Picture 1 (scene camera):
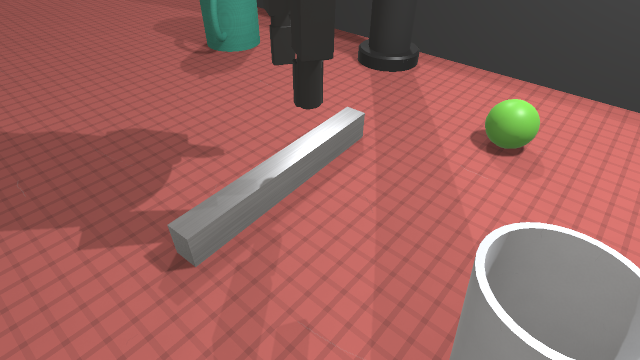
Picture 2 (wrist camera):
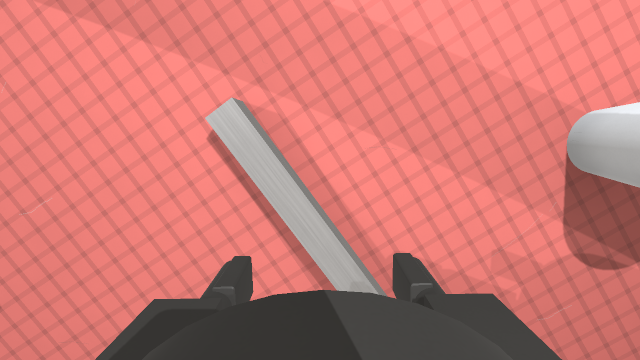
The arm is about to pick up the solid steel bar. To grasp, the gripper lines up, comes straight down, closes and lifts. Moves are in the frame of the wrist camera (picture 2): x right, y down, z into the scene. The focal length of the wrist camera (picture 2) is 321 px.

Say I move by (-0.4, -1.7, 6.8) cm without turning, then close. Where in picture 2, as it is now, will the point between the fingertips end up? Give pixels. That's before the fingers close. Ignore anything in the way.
(315, 217)

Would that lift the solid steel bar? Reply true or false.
false

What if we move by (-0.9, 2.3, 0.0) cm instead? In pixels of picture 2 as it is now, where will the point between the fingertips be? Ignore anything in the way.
(302, 324)

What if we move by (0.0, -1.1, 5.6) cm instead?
(321, 230)
